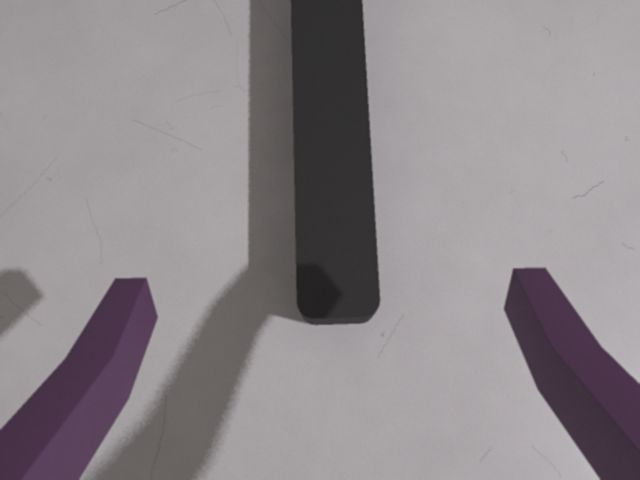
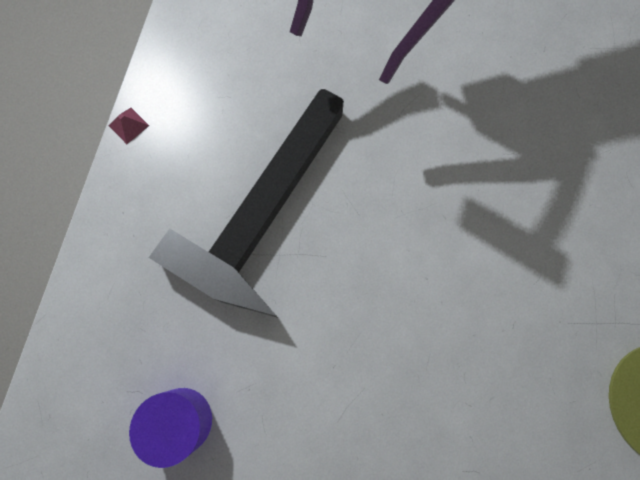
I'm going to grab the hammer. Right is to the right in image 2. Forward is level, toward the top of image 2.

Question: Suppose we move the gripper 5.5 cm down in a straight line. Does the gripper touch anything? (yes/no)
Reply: no
